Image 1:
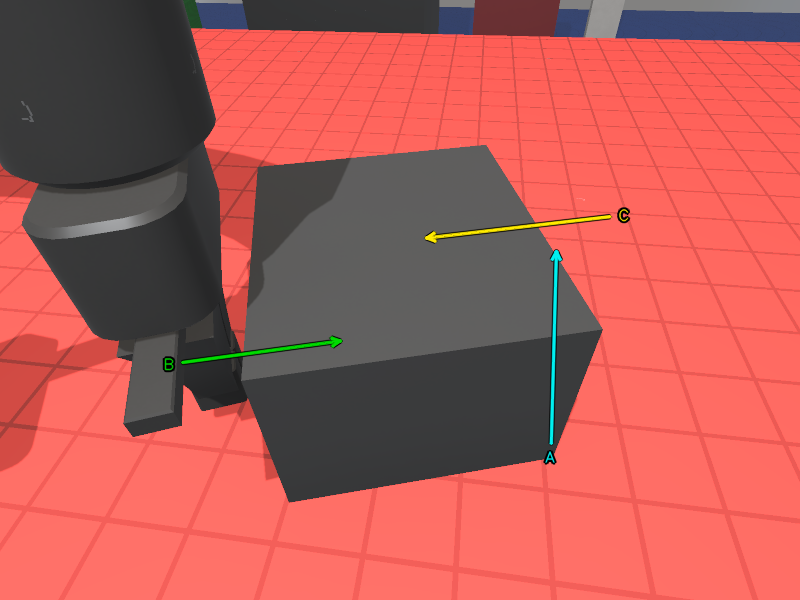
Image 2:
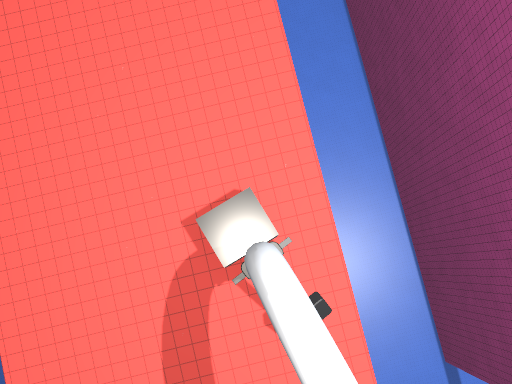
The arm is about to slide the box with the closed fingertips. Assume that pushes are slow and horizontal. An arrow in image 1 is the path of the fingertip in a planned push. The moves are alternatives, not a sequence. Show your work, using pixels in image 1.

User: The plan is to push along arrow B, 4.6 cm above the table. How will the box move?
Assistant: Center of mass: [397, 305]
Path: [182, 362] to [340, 340]
Looking along the push, its line passes 2.6 cm right of the center of mass.
Pushing on the right turns it counterclockwise.
Answer: It slides, and turns counterclockwise by about 15° (seen from above).

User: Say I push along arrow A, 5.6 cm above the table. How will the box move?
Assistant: Center of mass: [397, 305]
Path: [551, 443] to [556, 251]
Looking along the push, its line passes 5.0 cm right of the center of mass.
Pushing on the right turns it counterclockwise.
Answer: It slides, and turns counterclockwise by about 35° (seen from above).
